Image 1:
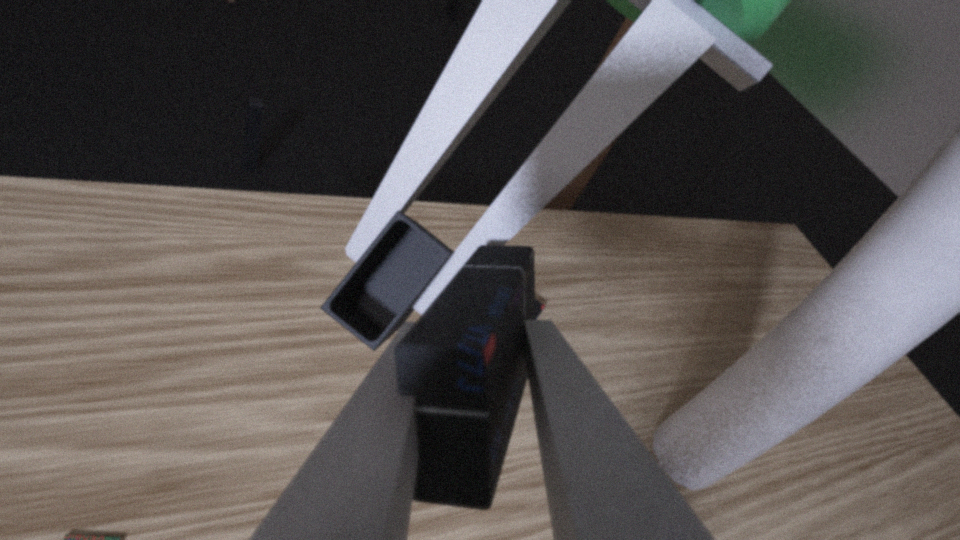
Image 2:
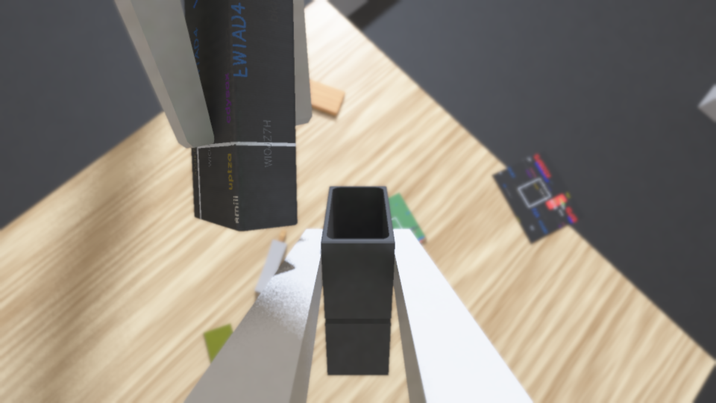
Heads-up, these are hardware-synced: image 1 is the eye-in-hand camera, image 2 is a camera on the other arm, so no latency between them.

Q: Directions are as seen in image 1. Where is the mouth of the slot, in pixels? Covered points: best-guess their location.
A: (385,280)
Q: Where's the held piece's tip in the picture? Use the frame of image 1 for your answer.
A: (506,300)
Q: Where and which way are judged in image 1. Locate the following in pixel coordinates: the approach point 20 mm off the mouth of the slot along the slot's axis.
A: (371,284)
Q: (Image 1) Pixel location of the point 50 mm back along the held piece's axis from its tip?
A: (459,398)
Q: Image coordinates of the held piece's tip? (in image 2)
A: (242,221)
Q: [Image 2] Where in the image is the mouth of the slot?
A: (358,210)
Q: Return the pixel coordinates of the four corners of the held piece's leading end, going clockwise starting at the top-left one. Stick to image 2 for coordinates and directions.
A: (192,217), (245,212), (300,225), (239,232)
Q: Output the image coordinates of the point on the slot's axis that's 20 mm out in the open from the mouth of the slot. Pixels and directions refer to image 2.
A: (358,145)
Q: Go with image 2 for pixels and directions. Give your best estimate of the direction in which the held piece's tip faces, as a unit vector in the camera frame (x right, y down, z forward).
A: [0.01, 1.00, 0.10]
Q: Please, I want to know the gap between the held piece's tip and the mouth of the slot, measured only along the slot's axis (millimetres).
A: 6 mm
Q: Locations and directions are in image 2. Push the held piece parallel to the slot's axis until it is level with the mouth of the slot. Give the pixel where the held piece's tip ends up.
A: (245,240)
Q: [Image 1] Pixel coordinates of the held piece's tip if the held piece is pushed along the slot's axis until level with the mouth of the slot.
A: (505,299)
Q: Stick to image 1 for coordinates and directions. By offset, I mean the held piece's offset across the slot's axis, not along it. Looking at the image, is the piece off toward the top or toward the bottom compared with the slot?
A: It's off toward the bottom of the image.
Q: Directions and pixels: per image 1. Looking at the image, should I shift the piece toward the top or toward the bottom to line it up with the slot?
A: Shift it toward the top of the image.
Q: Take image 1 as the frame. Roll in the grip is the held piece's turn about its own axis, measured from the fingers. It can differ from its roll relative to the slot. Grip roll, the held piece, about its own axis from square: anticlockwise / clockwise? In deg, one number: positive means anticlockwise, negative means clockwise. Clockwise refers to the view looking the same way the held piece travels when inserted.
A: 2
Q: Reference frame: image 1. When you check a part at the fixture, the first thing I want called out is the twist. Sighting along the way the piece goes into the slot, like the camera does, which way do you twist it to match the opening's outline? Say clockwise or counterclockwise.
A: clockwise
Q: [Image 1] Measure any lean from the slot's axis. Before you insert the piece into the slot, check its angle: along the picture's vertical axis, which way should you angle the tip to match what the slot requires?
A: Down
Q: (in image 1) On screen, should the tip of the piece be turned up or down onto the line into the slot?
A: down
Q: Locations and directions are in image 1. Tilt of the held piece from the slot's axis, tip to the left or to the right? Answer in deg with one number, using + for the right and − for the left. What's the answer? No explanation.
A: 13
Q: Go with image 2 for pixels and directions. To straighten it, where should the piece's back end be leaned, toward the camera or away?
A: It should be leaned toward the camera.
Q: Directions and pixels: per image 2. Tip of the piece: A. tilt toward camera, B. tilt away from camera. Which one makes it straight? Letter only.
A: B
